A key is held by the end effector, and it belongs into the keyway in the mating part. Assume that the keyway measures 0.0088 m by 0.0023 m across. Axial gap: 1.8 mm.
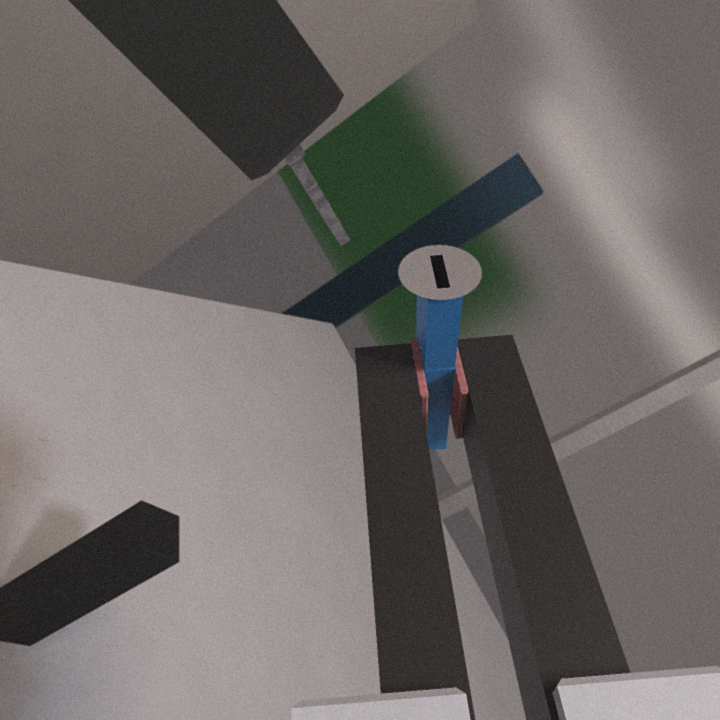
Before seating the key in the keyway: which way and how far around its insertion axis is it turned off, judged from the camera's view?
counterclockwise 18°
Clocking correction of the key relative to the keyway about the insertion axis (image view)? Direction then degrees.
CW 18 deg
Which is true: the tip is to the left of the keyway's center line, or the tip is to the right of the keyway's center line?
Left
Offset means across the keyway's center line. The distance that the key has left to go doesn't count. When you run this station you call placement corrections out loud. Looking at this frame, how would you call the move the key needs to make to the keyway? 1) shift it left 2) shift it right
2
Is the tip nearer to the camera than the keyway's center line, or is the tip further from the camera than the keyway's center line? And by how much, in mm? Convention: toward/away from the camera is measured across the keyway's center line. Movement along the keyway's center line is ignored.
Further, 7.3 mm
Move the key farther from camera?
No
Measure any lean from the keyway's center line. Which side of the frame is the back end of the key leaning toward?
Left
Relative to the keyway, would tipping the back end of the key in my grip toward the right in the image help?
Yes
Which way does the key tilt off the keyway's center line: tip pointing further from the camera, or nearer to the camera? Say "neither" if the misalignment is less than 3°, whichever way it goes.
Nearer
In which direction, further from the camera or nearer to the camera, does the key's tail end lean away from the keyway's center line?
Further
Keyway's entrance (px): [439, 271]
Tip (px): [343, 240]
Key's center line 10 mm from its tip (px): [316, 195]
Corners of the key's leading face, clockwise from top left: [337, 240], [346, 234], [350, 240], [341, 246]
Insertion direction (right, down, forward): [0.06, 0.65, 0.76]
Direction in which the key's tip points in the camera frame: [0.45, 0.64, 0.63]
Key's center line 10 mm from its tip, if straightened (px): [339, 192]
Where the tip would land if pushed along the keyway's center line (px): [344, 248]
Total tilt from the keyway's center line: 24°
